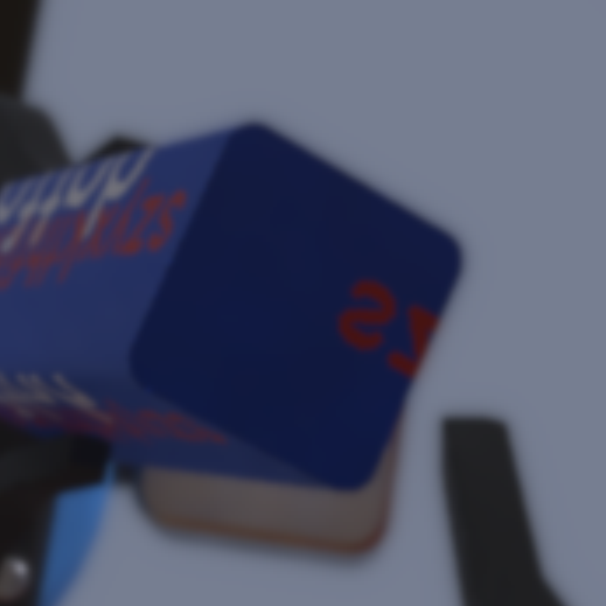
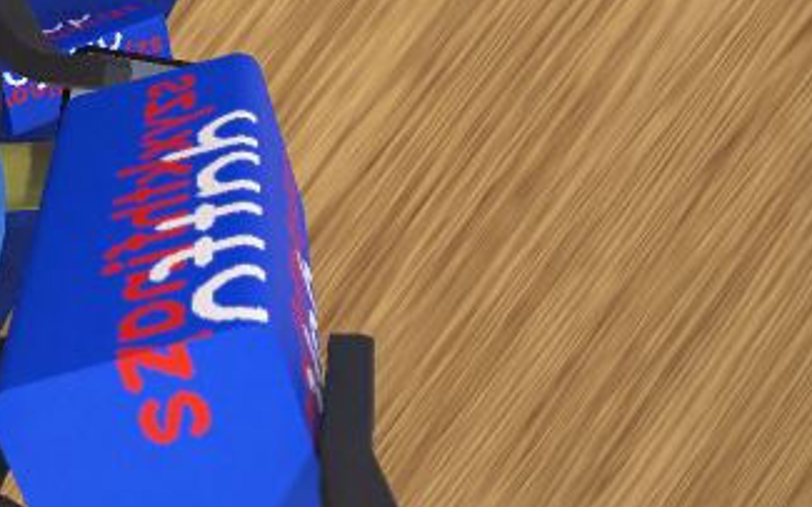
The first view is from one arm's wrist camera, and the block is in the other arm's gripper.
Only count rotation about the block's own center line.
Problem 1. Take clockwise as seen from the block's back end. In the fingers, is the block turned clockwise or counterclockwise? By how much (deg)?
13.9 degrees counterclockwise

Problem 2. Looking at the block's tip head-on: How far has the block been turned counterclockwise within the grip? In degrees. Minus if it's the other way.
-13.9

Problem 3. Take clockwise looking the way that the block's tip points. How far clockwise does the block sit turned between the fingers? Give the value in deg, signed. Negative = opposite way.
-13.9
